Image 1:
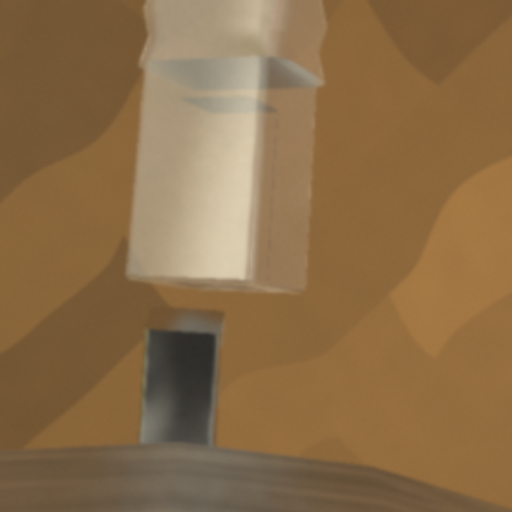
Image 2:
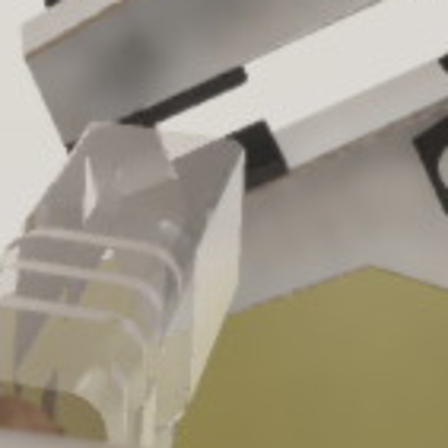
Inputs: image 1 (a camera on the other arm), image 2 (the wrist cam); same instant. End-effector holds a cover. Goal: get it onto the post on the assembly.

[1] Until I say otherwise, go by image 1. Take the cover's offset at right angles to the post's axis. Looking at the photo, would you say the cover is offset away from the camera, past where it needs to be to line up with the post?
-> No

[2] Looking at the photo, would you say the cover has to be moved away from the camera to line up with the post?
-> Yes

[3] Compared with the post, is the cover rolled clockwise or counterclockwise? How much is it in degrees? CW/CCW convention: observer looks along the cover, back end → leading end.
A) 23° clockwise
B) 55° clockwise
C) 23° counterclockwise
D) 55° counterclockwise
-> A

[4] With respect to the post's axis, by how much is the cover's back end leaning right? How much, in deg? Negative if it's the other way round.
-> 1

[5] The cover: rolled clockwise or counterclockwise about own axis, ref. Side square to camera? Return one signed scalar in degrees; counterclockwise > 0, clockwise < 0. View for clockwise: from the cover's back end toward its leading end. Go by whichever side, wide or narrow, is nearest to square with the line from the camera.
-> -26

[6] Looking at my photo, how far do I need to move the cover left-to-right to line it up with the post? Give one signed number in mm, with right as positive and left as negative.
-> -2.7 mm

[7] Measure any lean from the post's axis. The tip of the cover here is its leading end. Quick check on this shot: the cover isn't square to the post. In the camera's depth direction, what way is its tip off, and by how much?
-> Toward the camera, 19°

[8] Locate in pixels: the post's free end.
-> [185, 319]

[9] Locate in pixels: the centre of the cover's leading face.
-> [217, 286]

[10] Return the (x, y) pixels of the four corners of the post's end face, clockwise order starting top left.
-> [152, 306], [225, 311], [220, 333], [143, 328]

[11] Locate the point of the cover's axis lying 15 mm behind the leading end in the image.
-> [229, 123]

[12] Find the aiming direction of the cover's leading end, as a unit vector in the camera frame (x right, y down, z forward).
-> [-0.06, 0.97, -0.25]

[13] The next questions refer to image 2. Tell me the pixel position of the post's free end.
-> [150, 231]

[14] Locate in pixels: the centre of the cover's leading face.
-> [163, 204]

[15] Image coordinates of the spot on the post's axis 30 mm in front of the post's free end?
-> [190, 367]

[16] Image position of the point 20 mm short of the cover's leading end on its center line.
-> [103, 316]

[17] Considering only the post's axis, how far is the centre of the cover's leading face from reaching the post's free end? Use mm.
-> 3.8 mm

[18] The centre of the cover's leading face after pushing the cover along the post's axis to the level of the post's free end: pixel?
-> [158, 191]

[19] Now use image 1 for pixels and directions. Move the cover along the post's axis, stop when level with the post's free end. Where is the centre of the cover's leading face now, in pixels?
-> [215, 327]
